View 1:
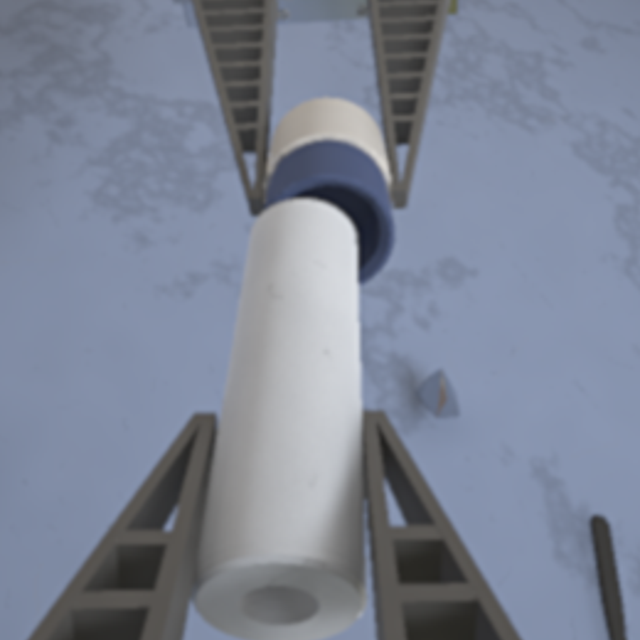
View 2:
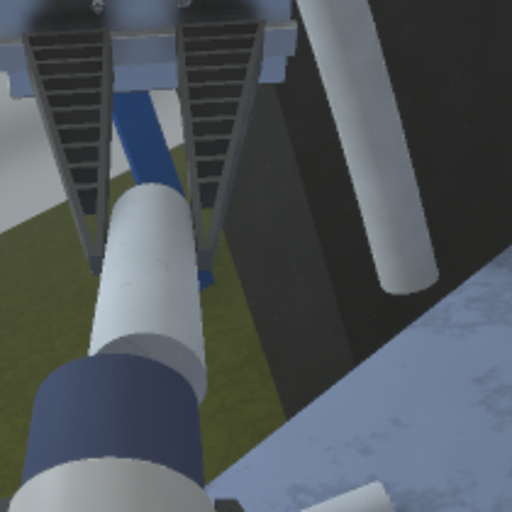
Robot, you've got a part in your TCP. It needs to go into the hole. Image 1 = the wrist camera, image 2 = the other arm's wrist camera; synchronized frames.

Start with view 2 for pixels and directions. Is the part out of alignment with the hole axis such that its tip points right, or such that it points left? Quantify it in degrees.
2° left
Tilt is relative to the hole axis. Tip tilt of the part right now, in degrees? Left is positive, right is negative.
+2°
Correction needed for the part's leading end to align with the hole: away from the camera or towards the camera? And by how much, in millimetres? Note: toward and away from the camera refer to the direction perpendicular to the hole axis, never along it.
2.0 mm away
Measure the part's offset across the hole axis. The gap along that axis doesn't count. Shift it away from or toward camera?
Away
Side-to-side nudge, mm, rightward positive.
-6.0 mm
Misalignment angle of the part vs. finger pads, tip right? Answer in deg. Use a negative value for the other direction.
-1
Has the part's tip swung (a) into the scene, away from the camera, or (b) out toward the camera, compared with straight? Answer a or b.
b
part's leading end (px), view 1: (303, 242)
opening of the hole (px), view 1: (328, 237)
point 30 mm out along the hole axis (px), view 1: (328, 304)
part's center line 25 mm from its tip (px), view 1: (298, 316)
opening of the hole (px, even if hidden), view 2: (116, 409)
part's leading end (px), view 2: (145, 383)
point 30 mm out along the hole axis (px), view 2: (120, 311)
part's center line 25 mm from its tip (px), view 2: (148, 320)
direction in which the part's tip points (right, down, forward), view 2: [-0.02, 0.47, -0.88]
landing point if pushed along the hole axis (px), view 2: (145, 403)
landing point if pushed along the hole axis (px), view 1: (303, 231)
